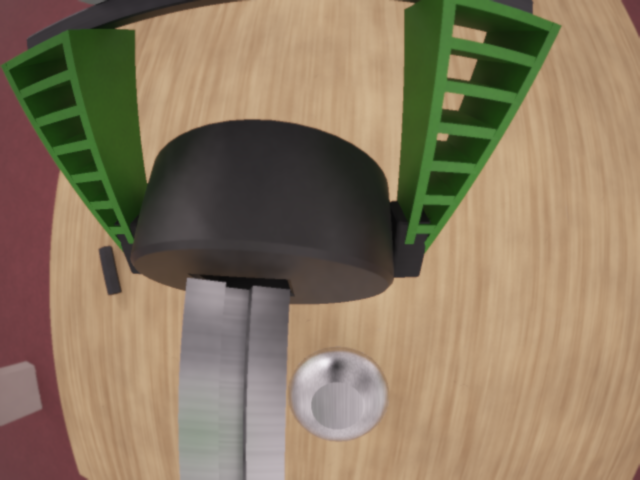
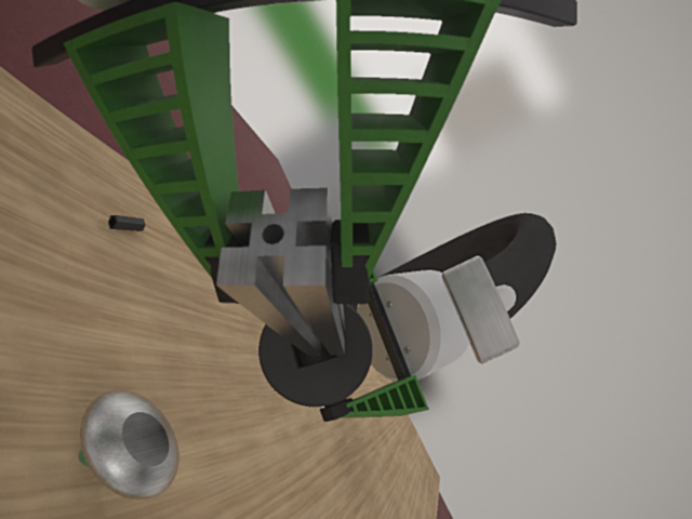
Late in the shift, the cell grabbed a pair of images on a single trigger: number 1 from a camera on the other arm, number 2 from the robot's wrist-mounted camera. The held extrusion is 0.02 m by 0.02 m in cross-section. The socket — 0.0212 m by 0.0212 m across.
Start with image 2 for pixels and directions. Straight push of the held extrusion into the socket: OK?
Not yet. Turn the held extrusion 18 deg counterclockwise, as seen from its back end. Move the held extrusion 8.1 mm left and 3.3 mm down in the image. Then slide it straight in.
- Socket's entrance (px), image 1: [246, 286]
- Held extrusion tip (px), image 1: [235, 291]
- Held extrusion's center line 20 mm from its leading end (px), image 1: [229, 382]
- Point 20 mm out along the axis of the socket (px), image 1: [241, 367]
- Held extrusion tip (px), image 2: [326, 336]
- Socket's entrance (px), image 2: [311, 343]
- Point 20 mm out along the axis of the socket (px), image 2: [307, 338]
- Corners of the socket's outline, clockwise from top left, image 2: [288, 330], [324, 319], [335, 356], [298, 367]
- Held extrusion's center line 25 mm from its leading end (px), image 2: [321, 329]
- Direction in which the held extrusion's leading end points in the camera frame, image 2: [0.02, 0.37, 0.93]
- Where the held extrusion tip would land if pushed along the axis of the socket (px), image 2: [326, 337]
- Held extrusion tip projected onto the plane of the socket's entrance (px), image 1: [236, 279]
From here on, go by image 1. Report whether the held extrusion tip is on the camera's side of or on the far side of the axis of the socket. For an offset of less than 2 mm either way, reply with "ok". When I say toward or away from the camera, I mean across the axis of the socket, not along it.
Camera's side
